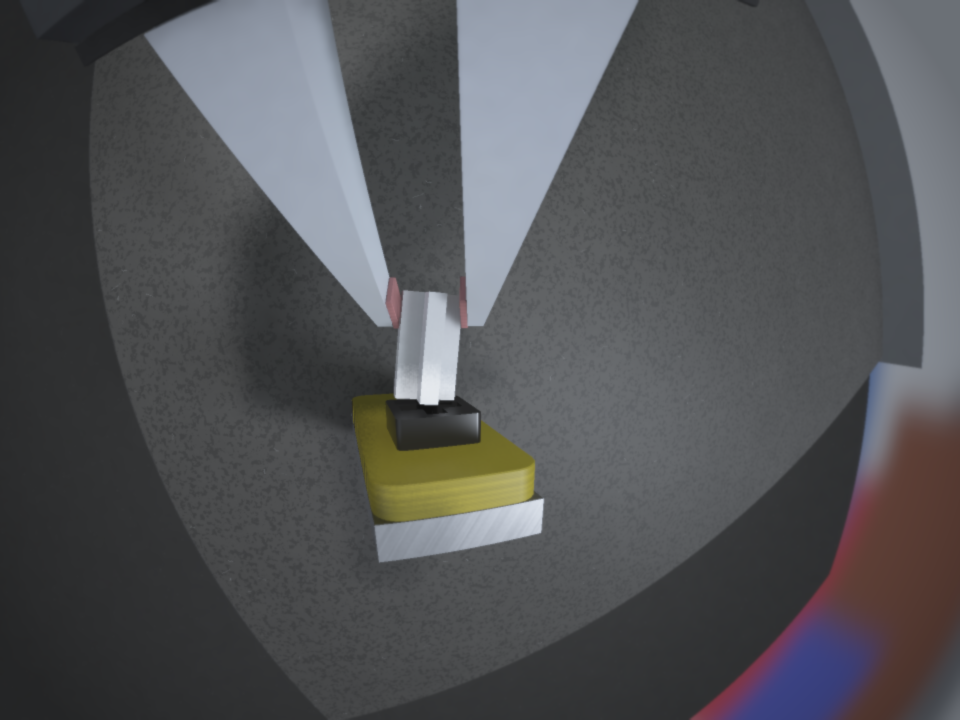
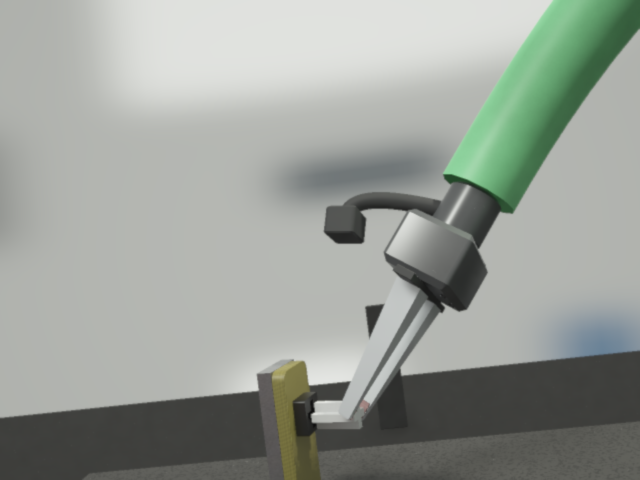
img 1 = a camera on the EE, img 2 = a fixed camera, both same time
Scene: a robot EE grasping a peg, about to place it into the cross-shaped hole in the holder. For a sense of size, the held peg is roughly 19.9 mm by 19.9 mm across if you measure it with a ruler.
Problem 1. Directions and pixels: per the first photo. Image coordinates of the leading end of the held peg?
[423, 397]

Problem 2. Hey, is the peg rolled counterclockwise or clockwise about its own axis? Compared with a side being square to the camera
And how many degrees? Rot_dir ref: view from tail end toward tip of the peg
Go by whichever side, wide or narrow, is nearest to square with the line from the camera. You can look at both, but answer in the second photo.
counterclockwise, 14 deg

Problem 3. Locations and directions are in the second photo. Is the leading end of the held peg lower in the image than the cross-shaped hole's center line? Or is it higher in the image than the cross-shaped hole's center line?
lower

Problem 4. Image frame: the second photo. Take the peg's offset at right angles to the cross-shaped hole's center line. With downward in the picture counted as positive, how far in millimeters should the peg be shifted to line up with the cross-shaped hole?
-1 mm

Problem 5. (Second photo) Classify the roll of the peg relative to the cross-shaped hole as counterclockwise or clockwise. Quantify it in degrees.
clockwise, 2 deg

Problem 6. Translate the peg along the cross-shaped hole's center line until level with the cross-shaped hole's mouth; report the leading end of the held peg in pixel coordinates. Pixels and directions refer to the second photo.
[314, 415]

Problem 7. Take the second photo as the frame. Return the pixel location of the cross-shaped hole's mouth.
[312, 413]

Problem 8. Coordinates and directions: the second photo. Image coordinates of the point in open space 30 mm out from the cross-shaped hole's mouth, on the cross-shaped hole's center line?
[349, 412]

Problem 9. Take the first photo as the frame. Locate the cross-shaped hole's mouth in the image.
[430, 406]

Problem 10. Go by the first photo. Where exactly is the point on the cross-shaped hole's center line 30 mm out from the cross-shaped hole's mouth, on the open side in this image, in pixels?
[428, 316]

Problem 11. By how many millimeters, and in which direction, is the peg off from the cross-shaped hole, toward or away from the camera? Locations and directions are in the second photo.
2 mm away from the camera

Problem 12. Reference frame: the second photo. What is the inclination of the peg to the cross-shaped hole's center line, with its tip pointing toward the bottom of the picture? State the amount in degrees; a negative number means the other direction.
-1

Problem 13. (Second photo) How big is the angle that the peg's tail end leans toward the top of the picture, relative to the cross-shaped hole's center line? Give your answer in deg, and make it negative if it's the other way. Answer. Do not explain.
-1

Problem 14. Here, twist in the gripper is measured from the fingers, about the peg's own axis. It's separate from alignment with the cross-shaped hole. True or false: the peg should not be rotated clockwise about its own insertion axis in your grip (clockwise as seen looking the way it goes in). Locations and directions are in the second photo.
False

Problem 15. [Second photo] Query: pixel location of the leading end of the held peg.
[317, 415]

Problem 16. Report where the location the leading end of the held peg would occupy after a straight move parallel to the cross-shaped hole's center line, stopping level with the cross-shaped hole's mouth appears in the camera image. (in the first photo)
[423, 405]

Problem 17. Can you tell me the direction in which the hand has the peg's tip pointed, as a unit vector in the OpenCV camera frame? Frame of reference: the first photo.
[-0.09, 0.99, 0.11]

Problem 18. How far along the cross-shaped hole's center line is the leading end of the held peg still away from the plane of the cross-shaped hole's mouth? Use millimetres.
3 mm

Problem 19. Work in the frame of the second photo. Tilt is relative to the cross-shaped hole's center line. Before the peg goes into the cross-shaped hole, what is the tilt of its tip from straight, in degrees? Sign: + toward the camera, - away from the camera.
-5°

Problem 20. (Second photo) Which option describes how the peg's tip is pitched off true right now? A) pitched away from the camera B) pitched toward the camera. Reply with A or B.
A

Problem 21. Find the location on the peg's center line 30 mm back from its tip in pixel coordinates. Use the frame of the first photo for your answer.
[430, 308]

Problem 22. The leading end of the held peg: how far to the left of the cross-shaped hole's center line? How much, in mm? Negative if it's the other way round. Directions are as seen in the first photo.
2

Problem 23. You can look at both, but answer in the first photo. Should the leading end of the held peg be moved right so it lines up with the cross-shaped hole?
yes
